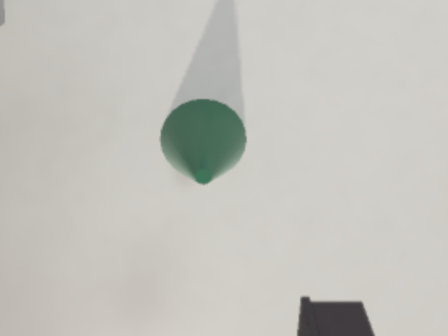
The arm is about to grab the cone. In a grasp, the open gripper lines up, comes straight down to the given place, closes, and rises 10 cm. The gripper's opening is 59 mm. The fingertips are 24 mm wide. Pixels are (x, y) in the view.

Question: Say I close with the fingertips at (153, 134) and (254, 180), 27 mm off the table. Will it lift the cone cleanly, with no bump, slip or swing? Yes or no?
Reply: Yes
